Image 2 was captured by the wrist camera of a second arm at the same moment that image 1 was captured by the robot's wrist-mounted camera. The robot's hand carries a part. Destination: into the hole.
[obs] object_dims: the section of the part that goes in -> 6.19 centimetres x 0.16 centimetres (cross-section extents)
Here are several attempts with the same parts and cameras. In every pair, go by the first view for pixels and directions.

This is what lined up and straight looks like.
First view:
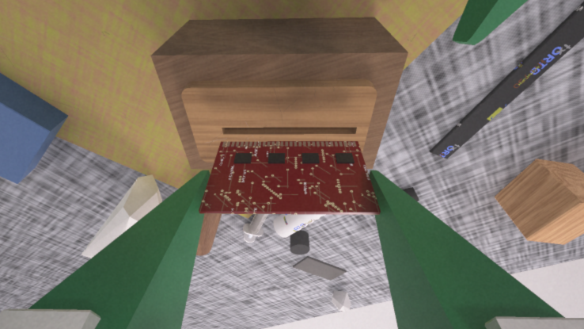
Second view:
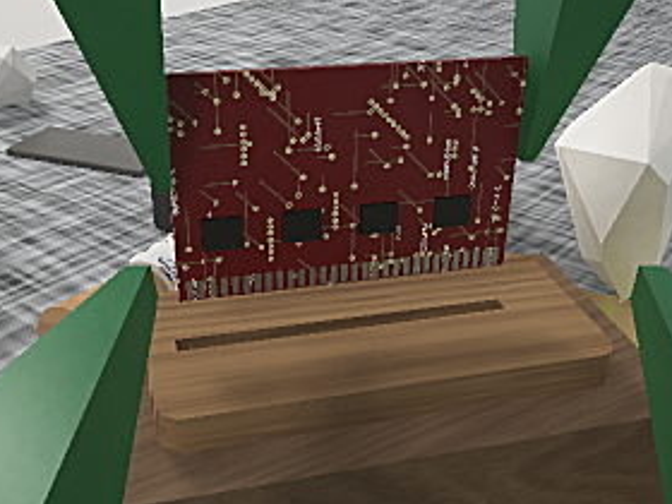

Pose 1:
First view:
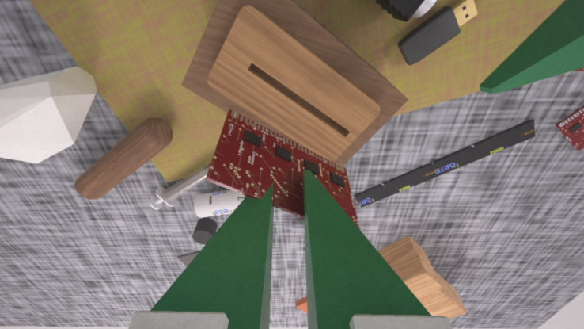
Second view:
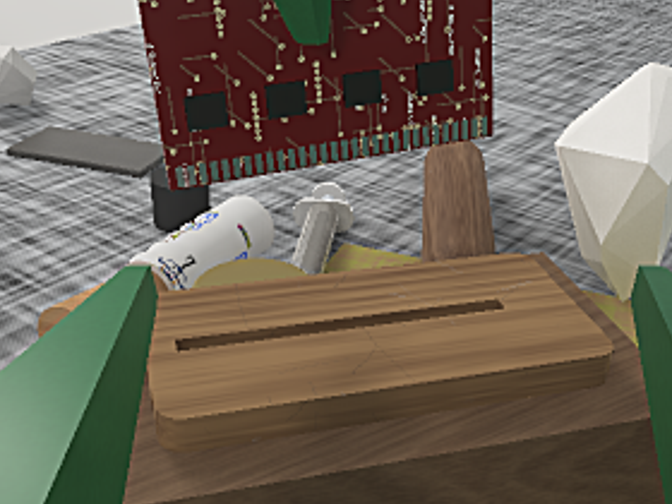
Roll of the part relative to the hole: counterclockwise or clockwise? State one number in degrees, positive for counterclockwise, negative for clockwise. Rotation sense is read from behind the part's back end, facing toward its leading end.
3

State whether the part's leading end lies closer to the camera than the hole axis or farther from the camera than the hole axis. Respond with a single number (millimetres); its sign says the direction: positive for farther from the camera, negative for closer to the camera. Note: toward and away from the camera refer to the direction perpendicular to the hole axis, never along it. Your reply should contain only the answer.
7.0

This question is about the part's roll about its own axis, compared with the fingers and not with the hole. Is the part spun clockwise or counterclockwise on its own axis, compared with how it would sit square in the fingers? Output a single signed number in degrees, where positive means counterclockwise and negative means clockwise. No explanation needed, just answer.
-32

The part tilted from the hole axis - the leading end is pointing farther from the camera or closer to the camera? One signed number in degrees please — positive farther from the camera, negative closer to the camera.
-8

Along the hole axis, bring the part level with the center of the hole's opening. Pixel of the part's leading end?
(291, 116)
